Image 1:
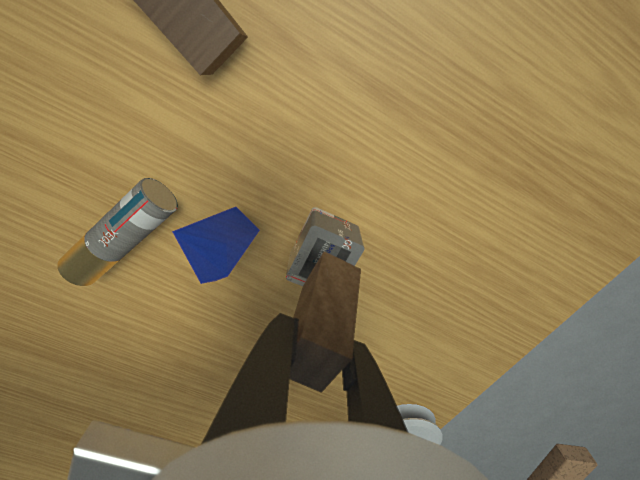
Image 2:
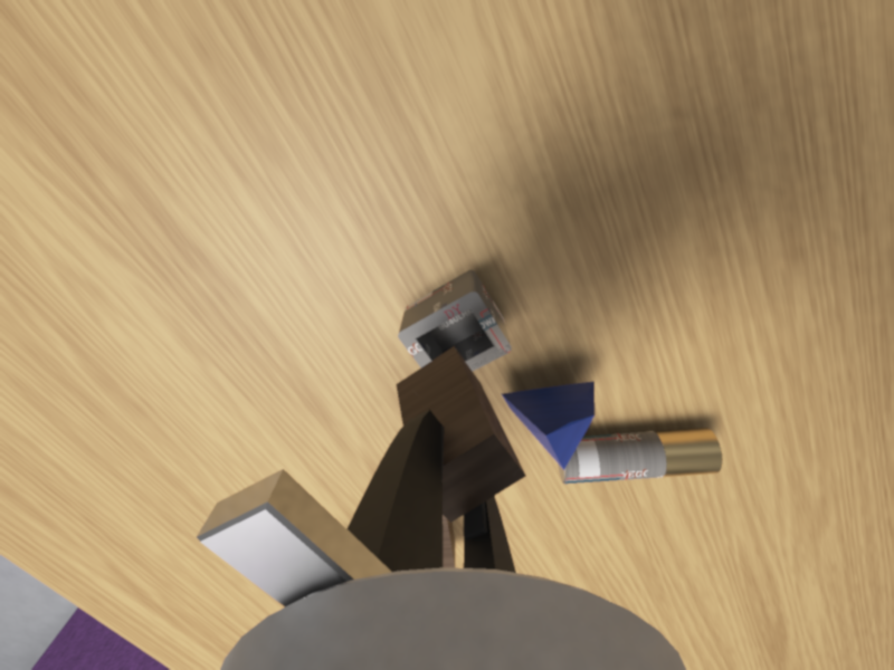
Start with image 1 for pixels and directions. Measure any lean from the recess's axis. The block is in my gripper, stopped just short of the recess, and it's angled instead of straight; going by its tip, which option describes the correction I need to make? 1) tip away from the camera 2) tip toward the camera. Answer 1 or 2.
1

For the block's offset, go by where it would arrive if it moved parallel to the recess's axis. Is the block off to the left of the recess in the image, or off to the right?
It's off to the right.

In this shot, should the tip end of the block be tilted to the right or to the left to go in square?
It should be tilted to the left.

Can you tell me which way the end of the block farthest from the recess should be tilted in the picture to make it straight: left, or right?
Right

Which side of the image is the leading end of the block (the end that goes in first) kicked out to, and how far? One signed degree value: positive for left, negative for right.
-10°

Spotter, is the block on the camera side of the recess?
Yes

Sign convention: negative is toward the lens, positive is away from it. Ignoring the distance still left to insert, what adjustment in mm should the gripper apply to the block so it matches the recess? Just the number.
5.9
